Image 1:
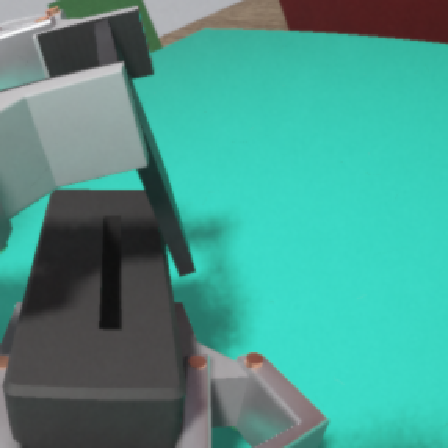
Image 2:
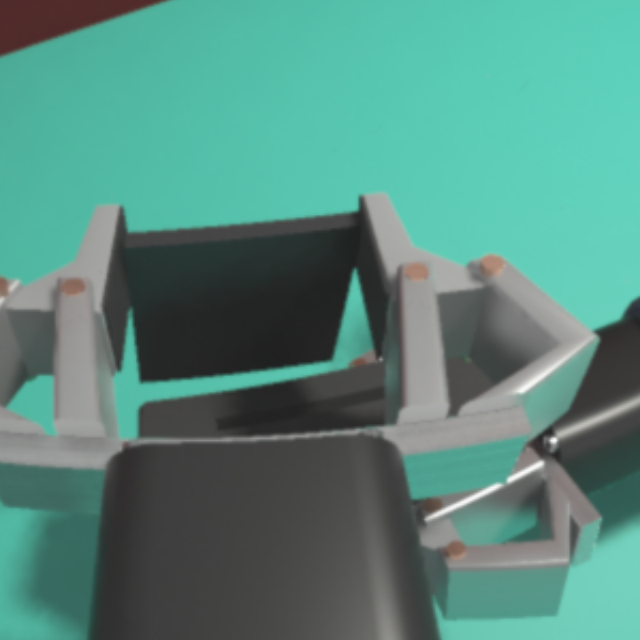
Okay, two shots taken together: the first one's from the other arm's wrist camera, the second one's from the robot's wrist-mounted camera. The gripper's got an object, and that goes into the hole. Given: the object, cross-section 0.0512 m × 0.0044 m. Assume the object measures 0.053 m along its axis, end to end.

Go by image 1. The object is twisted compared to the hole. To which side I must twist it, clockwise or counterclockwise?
Clockwise

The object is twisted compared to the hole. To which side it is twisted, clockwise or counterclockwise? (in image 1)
Counterclockwise

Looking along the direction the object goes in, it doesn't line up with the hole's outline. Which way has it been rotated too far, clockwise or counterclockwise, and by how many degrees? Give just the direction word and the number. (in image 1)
counterclockwise 3

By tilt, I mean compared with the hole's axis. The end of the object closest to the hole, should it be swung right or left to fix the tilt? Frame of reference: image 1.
It should be swung left.

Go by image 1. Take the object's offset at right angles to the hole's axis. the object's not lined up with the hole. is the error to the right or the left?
to the right

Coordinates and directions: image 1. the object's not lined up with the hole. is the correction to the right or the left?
to the left

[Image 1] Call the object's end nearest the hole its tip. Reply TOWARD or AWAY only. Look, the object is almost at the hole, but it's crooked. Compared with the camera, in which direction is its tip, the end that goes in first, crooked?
AWAY

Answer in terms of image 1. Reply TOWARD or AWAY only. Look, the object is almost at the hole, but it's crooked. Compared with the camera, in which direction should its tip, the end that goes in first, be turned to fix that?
TOWARD

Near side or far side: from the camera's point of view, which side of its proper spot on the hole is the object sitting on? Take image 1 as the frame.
Far side

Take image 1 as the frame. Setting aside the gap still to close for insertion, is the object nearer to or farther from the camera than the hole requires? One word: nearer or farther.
farther

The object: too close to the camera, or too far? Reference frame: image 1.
Too far

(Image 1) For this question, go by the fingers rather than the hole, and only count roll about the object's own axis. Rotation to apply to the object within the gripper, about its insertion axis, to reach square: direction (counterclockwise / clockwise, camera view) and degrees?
clockwise, 8°
